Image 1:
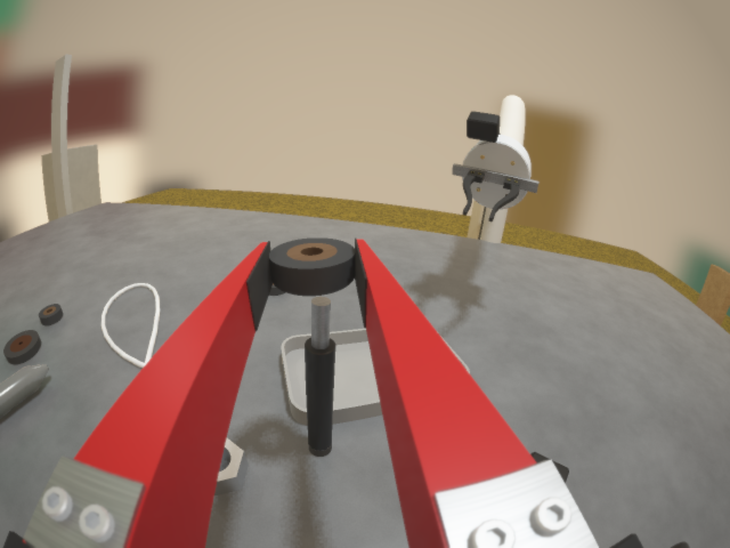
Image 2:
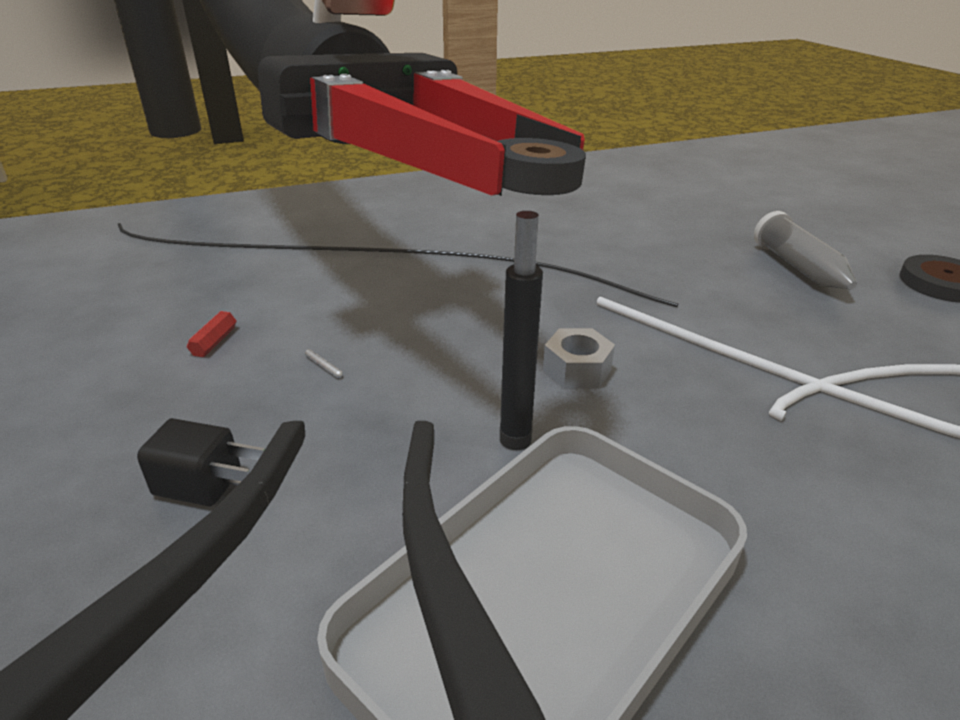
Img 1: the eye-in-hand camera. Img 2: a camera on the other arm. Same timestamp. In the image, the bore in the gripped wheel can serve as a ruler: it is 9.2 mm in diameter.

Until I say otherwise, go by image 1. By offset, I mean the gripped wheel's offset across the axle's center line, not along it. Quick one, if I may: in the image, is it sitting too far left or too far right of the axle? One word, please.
left
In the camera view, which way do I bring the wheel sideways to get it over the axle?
To the right
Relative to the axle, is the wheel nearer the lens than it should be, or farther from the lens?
Nearer
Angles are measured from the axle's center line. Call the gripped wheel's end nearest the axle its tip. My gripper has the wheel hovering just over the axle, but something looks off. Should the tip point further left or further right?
Further left.
